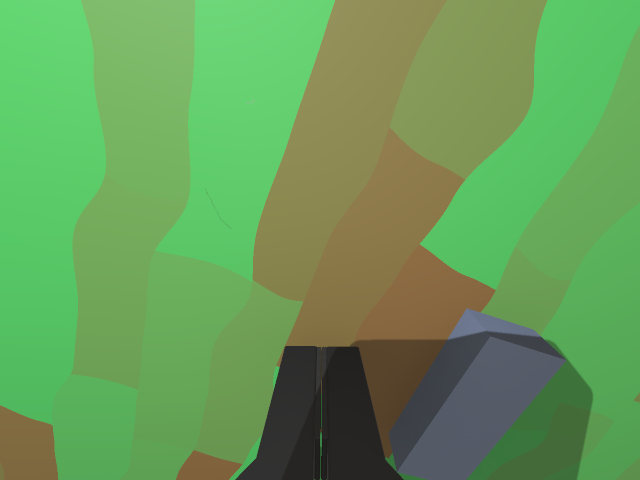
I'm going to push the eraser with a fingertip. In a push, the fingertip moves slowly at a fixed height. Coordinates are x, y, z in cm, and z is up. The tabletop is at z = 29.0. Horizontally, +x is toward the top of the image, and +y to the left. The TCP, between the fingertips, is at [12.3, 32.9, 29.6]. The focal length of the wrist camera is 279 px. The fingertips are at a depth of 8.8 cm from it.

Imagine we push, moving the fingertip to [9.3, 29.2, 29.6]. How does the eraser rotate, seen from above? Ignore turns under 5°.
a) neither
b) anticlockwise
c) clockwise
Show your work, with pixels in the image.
The push goes from [321, 365] to [427, 433].
In the image, it goes mostly right.
The center of mass is at [463, 402].
The push's line passes below the center of mass.
Pushing right, below the center of mass, turns it counterclockwise.
Answer: b
